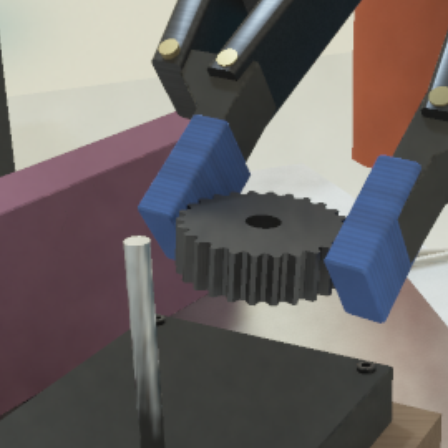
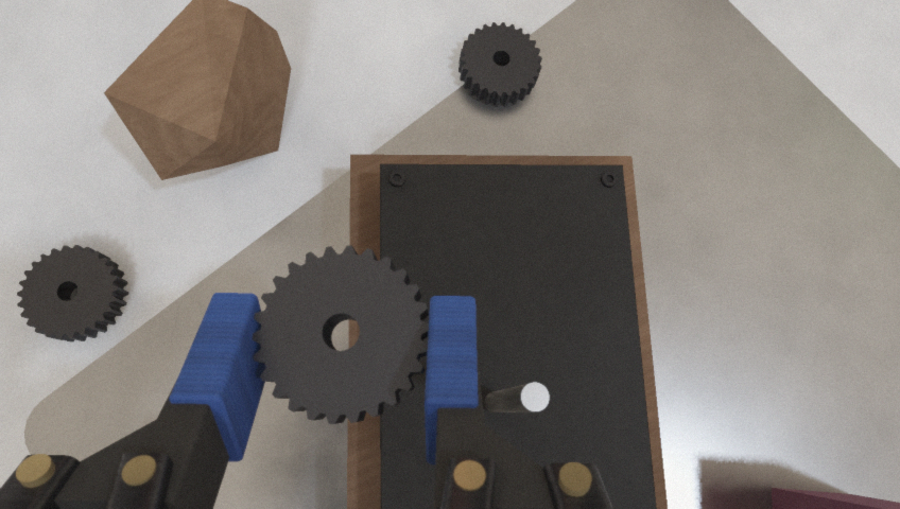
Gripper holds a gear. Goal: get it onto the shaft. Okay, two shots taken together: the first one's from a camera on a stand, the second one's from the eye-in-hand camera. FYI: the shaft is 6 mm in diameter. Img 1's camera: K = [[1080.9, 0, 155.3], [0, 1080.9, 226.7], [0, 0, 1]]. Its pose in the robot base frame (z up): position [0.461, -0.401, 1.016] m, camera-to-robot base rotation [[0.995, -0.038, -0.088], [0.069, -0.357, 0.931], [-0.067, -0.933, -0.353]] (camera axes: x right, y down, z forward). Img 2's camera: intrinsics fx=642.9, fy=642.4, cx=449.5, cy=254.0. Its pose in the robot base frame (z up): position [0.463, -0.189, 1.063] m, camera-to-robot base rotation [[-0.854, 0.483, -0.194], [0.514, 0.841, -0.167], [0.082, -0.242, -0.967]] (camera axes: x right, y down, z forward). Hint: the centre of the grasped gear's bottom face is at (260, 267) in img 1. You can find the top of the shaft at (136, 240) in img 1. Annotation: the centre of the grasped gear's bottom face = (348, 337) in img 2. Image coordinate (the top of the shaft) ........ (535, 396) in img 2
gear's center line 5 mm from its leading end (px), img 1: (262, 244)
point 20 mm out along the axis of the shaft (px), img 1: (130, 155)
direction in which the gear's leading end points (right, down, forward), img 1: [-0.01, 0.92, 0.38]
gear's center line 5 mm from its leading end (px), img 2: (344, 334)
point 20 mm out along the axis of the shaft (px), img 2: (558, 393)
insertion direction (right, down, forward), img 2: [-0.08, 0.24, 0.97]
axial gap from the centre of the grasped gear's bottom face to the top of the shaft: 5 mm
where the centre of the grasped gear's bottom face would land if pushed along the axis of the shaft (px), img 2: (350, 339)
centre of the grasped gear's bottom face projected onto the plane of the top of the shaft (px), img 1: (261, 292)
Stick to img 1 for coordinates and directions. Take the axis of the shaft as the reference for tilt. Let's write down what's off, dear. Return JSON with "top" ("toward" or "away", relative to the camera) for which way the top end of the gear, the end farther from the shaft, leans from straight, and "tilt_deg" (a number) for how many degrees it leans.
{"top": "toward", "tilt_deg": 2}
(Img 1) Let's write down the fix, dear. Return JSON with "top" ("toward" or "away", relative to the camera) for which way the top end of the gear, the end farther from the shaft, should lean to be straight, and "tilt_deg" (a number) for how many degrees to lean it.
{"top": "away", "tilt_deg": 2}
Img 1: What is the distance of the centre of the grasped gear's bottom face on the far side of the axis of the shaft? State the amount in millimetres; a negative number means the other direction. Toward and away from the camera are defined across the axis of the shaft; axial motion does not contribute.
-31
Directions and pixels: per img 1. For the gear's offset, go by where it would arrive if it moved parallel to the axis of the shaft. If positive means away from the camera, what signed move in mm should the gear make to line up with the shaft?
+31 mm
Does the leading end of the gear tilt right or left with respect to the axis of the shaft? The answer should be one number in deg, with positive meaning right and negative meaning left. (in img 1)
-5
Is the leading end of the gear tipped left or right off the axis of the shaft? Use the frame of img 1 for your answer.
left
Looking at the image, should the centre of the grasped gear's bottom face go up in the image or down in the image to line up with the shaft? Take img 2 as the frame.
down
